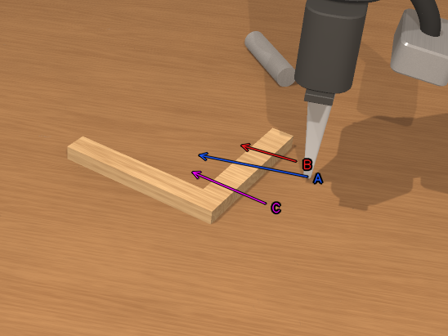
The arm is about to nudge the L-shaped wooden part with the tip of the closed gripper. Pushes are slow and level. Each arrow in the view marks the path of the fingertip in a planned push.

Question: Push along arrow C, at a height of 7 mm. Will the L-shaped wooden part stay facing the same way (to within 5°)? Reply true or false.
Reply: true
